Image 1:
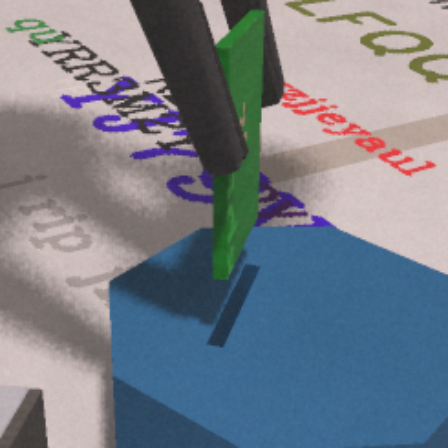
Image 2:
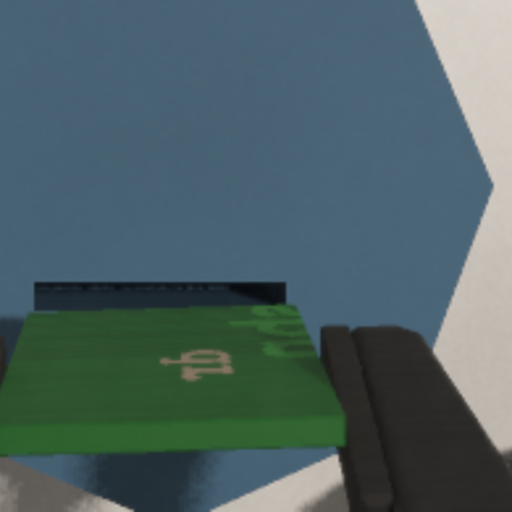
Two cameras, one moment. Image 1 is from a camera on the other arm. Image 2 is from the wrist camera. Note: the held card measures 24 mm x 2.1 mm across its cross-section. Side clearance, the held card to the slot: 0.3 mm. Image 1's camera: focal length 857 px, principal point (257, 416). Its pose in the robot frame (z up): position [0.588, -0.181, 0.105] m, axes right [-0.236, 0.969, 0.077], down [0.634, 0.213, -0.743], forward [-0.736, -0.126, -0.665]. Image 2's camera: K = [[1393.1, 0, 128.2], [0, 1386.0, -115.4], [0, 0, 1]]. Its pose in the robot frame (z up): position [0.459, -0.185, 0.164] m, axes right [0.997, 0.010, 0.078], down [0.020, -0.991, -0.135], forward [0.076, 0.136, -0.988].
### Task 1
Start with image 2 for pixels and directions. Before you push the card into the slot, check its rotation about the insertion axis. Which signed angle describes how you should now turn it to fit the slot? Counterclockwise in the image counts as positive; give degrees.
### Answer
-3°
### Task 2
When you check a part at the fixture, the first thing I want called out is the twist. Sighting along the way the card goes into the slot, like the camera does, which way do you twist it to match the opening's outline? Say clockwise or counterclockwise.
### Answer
clockwise
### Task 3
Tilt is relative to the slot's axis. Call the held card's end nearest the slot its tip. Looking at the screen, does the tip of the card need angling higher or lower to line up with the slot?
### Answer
Lower
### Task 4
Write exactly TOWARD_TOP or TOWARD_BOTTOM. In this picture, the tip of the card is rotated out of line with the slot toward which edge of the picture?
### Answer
TOWARD_TOP
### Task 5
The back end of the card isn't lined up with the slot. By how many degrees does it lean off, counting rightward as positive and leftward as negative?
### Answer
-5°
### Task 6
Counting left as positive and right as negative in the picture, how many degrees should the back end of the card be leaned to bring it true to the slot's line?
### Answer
-5°
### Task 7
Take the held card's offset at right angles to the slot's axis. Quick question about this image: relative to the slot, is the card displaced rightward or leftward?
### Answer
It's displaced leftward.
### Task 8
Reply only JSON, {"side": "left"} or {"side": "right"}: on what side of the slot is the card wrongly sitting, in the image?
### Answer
{"side": "left"}
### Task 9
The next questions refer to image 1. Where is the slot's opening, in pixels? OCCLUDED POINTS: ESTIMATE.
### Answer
(235, 302)
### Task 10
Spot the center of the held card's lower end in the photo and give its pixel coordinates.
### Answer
(237, 246)
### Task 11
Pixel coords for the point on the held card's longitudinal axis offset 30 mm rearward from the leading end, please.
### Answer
(240, 42)
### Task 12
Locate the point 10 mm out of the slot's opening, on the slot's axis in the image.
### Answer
(239, 249)
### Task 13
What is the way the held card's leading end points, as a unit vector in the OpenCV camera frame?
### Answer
[-0.03, 0.81, 0.58]
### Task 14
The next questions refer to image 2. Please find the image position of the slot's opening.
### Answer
(161, 296)
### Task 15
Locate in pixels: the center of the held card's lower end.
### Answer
(162, 319)
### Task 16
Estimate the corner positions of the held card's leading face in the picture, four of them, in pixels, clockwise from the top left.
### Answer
(28, 311), (295, 303), (296, 327), (29, 335)
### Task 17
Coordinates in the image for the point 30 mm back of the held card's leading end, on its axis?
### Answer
(165, 427)
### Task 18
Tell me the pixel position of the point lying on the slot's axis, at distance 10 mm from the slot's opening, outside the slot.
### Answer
(172, 313)
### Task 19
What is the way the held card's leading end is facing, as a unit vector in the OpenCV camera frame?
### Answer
[0.02, 0.07, 1.00]
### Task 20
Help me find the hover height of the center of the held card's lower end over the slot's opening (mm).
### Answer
9.9 mm
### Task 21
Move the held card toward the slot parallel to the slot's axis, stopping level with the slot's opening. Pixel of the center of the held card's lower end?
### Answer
(151, 302)
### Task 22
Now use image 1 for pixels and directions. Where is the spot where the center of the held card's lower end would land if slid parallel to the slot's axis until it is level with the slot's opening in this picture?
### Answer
(233, 299)
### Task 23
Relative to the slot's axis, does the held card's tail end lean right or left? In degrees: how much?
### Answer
Left, 3 degrees
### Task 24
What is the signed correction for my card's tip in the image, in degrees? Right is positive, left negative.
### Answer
-3°
